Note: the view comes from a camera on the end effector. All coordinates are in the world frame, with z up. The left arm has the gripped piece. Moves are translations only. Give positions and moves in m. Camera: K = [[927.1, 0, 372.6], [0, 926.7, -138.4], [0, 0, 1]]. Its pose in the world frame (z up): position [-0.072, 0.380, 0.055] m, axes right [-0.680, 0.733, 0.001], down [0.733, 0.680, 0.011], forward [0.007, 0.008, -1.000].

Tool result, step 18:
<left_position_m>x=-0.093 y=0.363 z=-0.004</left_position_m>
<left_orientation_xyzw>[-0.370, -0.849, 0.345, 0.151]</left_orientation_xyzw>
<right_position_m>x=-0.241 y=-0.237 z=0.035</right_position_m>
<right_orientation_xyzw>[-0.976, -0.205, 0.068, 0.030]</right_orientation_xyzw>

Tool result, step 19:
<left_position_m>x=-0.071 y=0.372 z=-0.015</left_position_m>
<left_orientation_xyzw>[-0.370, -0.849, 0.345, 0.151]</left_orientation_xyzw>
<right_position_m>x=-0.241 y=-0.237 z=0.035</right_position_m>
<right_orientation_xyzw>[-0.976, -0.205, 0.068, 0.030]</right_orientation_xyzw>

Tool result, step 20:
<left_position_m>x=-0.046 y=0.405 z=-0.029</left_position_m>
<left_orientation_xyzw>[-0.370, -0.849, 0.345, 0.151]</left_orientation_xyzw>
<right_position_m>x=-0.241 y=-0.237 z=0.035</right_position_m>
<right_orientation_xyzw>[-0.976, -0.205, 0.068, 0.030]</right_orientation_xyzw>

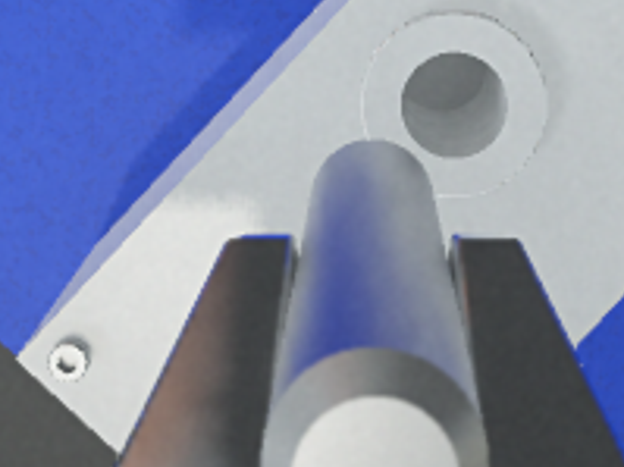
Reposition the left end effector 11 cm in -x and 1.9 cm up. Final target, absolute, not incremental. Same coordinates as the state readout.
x=-0.156 y=0.405 z=-0.010
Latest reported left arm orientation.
[-0.370, -0.849, 0.345, 0.151]
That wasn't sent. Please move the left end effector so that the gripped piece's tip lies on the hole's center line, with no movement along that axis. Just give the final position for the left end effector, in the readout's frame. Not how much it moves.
x=-0.057 y=0.410 z=-0.029
